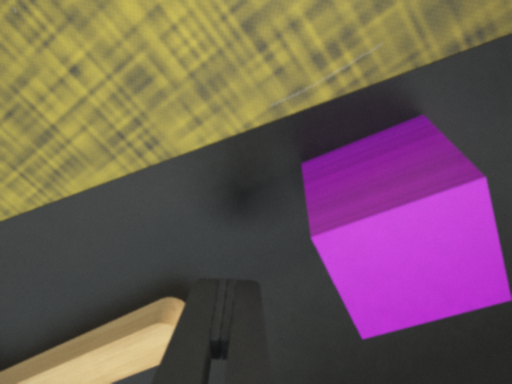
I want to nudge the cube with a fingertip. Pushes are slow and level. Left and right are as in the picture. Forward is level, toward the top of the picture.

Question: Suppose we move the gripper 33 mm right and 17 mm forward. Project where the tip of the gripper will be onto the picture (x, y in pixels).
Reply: (353, 245)

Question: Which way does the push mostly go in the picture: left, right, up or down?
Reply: right

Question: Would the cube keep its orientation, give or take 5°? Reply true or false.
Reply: true

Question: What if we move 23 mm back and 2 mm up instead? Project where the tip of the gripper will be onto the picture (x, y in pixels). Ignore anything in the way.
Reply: (230, 347)
